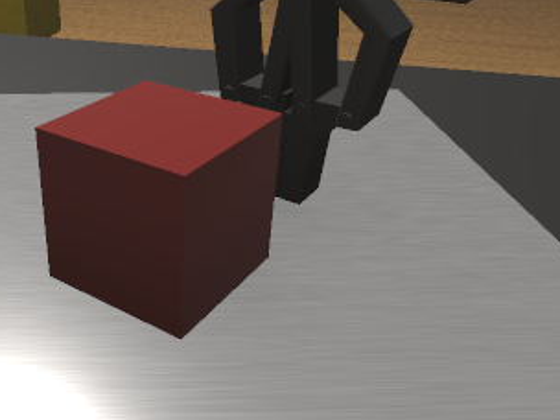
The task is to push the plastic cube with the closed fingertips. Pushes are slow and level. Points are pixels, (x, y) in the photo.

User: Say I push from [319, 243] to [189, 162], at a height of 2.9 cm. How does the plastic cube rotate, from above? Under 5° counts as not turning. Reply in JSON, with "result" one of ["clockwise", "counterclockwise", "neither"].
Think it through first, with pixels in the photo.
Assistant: In the photo, it goes mostly left.
The center of mass is at [161, 197]. Projected to the push's height, it's at [161, 185].
The push's line passes above the center of mass.
Pushing left, above the center of mass, turns it counterclockwise.
Answer: {"result": "counterclockwise"}
